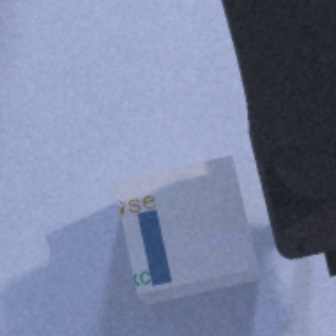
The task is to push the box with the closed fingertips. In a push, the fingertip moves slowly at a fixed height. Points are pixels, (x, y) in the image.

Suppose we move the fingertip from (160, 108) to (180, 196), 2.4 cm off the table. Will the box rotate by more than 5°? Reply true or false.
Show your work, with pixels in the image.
In the image, it goes mostly down.
The center of mass is at (188, 231).
The push's line passes through the center of mass.
Pushing down, through the center of mass, slides it with almost no turn.
Answer: false
